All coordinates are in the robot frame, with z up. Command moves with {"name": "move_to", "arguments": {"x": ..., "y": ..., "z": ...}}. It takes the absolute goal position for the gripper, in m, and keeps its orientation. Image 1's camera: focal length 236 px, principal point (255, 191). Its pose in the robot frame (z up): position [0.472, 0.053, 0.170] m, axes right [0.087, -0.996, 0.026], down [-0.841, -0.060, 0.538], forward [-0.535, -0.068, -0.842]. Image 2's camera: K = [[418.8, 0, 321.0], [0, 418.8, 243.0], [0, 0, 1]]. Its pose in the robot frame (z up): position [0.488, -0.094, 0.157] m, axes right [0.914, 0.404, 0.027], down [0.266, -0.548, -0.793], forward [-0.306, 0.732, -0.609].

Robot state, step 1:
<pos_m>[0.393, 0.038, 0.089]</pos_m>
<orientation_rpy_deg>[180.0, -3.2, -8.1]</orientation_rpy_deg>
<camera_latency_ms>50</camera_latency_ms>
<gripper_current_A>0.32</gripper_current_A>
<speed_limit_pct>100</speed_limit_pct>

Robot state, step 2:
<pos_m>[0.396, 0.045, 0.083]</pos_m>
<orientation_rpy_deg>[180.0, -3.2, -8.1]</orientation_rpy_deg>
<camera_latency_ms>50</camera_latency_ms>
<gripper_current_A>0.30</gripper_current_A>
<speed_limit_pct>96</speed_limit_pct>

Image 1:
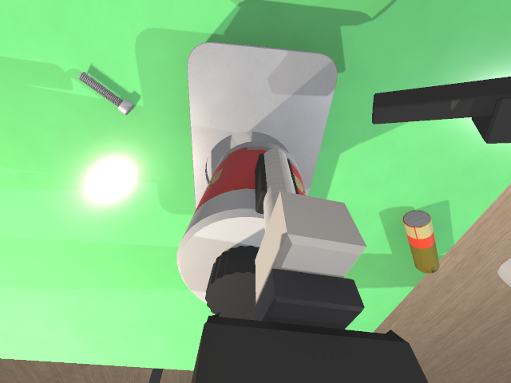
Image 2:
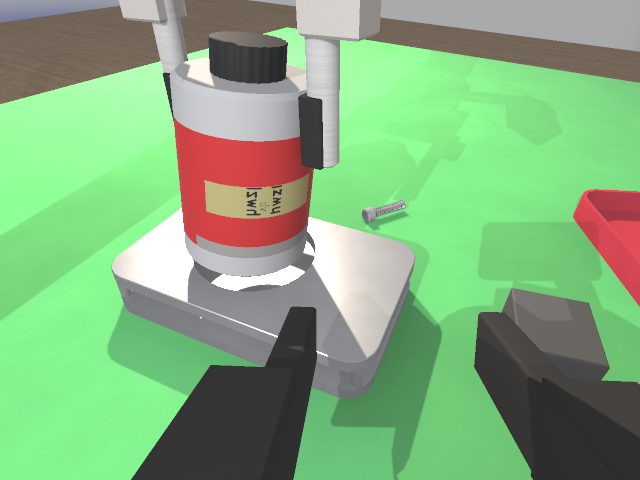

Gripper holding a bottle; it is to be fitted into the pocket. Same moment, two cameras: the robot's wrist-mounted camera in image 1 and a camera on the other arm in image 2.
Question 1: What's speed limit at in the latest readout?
96%
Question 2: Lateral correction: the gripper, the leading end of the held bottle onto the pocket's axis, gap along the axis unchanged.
{"name": "move_to", "arguments": {"x": 0.397, "y": 0.050, "z": 0.083}}
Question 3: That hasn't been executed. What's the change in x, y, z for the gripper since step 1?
[0.003, 0.007, -0.006]
